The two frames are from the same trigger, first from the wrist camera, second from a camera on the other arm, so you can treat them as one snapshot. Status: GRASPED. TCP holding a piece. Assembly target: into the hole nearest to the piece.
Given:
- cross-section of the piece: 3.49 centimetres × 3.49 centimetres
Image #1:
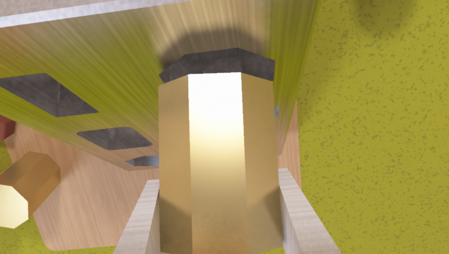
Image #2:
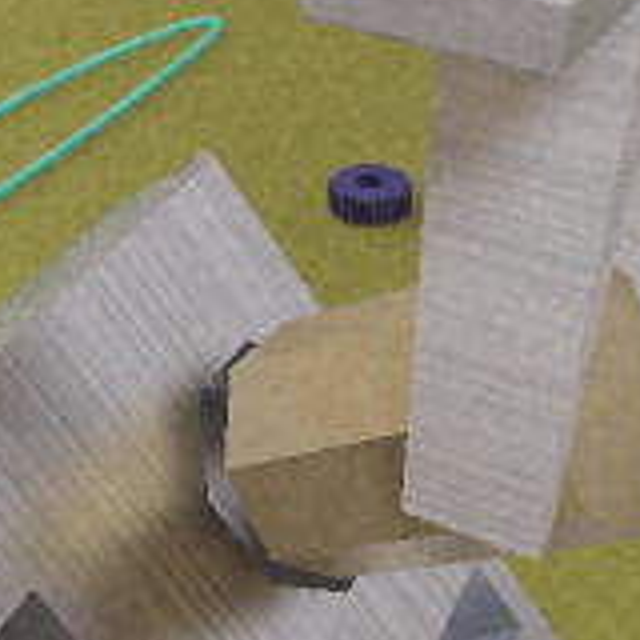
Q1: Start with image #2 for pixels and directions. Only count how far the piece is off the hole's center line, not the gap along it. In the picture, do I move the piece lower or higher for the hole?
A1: Move it lower in the picture.
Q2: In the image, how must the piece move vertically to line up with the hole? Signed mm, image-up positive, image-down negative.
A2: -1.3 mm
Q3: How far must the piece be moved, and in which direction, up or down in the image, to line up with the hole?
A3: 1.3 mm down
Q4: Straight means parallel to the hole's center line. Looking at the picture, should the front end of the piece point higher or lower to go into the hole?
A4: lower
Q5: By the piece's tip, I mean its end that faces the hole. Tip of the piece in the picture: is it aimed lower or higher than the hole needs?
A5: higher
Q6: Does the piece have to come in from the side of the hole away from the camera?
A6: No
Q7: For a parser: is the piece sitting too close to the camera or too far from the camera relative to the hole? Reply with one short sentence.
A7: It is too close to the camera.
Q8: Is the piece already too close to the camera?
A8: Yes
